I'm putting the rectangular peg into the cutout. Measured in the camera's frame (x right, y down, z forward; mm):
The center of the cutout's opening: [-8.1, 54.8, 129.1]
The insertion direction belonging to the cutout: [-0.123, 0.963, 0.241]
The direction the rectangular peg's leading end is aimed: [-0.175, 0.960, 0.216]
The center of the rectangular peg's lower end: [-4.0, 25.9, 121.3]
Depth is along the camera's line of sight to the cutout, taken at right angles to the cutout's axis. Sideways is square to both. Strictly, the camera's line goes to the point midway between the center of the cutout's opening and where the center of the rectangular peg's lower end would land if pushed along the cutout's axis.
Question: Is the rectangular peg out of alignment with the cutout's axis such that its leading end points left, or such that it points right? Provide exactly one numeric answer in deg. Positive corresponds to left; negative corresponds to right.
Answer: 3

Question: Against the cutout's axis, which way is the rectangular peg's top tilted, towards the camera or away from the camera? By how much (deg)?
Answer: 1° away

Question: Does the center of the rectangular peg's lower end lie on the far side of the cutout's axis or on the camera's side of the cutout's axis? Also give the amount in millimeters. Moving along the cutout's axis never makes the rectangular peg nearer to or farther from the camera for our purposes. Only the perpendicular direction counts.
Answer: 0.5 mm to the camera's side
